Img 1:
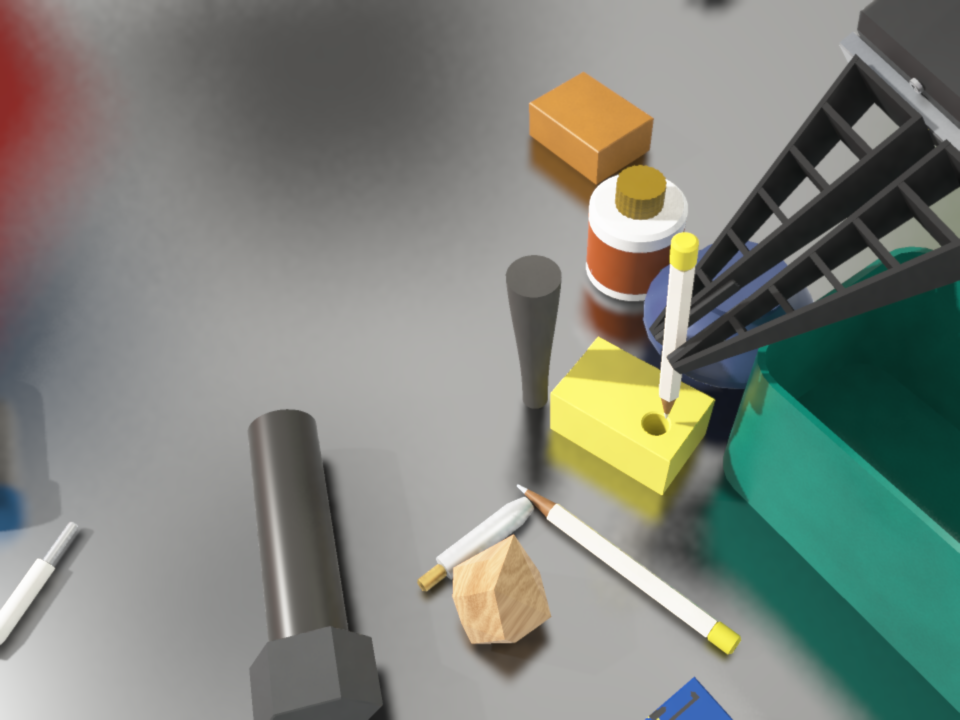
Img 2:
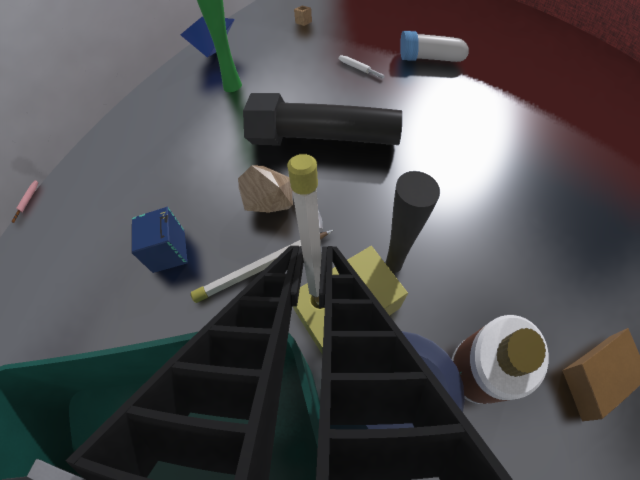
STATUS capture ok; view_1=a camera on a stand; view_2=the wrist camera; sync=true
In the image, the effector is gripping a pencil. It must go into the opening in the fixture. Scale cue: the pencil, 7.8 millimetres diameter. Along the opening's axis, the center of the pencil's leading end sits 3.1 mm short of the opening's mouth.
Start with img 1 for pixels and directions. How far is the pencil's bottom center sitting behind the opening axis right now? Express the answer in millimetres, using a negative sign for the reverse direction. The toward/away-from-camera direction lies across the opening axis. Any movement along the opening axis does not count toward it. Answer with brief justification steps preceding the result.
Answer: Img 1: bottom at (666, 418), opening at (656, 423)
Img 2: bottom at (318, 303), opening at (320, 299)
Let g be the gap along the axis, d the offset away from img 1's camera, and s the offset to the right in img 1
s ≈ 3.3 mm
In img 1 it looks 2.8 mm out along the axis: 0.54 g + 0.84 d - 0.01 s = 2.8
In img 2 it looks -2.2 mm out along the axis: 0.33 g - 0.66 d - 0.67 s = -2.2
Solving: g = 3.0 mm, d = 1.5 mm
Answer: 1.5

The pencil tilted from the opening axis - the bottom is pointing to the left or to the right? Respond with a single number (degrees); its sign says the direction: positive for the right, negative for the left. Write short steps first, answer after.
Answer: Bottom at (666, 418)
50 mm back along its center line: (674, 340)
If it were straight, that would be at (683, 338)
The difference has a component of 7.7 px to the left
At about 3.07 px/mm, that's 7.7 / 3.07 = 2.5 mm
Its top leans asin(2.5 / 50) = 3° that way, so its bottom points to the right
Answer: 3

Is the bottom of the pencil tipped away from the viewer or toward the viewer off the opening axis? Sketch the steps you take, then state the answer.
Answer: Bottom at (666, 418)
50 mm back along its center line: (674, 340)
If it were straight, that would be at (683, 338)
The difference has a component of 3.8 px toward the viewer
At about 2.38 px/mm, that's 3.8 / 2.38 = 1.6 mm
Its top leans asin(1.6 / 50) = 2° that way, so its bottom points away from the viewer
Answer: away
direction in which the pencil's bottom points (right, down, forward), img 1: [0.11, 0.57, 0.82]
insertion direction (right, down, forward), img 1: [0.06, 0.58, 0.81]
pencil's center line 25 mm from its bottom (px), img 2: (315, 282)
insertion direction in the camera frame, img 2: [0.04, 0.48, 0.88]
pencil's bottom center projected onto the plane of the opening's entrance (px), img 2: (318, 305)
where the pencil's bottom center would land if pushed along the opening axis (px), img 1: (665, 422)
